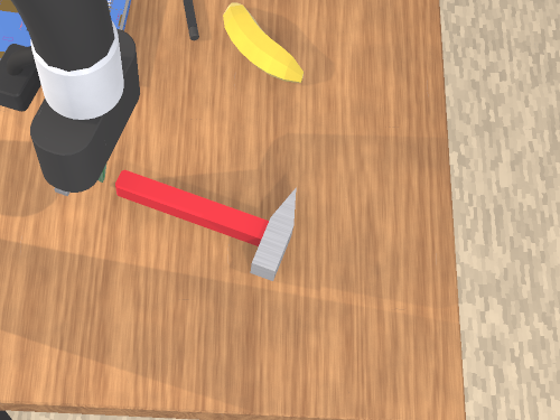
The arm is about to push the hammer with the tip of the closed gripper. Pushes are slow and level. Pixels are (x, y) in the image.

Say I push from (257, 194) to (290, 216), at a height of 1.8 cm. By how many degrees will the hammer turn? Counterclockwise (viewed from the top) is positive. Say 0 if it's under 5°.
-18
